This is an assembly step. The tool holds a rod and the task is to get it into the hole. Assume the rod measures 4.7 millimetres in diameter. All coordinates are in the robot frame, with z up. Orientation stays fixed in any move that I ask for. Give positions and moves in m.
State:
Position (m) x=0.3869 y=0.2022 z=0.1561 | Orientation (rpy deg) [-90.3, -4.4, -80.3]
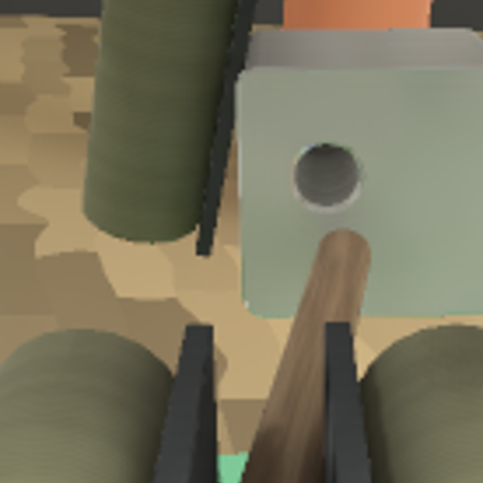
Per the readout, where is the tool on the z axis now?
0.1561

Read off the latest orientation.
[-90.3, -4.4, -80.3]

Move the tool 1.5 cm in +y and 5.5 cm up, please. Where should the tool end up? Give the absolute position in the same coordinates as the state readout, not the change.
x=0.3869 y=0.2172 z=0.2111
